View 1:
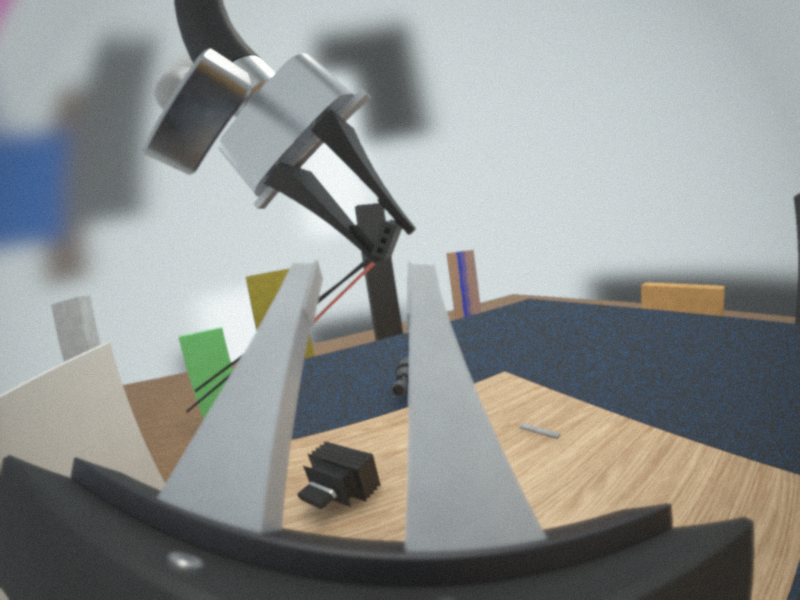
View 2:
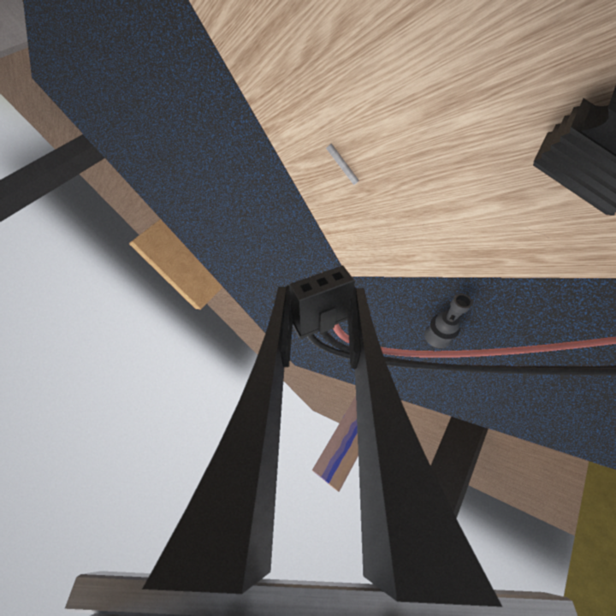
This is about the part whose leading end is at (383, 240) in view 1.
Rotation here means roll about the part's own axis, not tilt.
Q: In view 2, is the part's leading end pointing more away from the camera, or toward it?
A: toward

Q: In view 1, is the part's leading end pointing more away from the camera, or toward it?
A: toward

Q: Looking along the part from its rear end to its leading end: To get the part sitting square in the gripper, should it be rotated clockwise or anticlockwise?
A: anticlockwise
